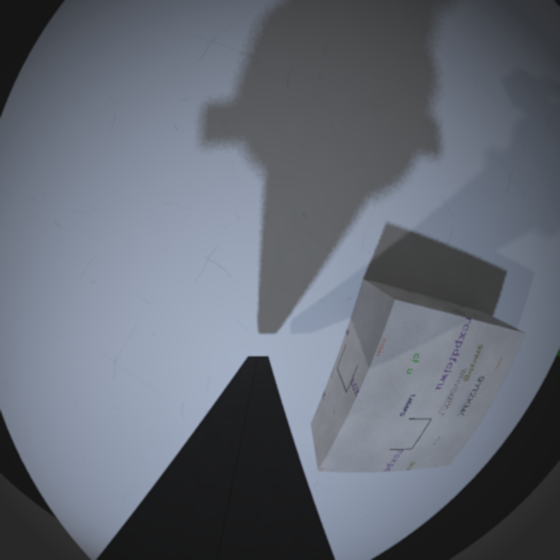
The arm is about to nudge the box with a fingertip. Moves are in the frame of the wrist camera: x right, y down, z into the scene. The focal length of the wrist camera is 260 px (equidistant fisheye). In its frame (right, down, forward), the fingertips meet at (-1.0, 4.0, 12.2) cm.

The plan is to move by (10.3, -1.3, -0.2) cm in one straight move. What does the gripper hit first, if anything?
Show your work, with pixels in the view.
Path of the gripper's tip: (258, 361) to (449, 329)
Height above the table: 1.7 cm to 1.7 cm
After 3.7 cm, a finger hits the box at (360, 389).
Answer: The box

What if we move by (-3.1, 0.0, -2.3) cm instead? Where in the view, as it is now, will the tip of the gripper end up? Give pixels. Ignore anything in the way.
(181, 374)

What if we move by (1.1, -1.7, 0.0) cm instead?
(281, 328)
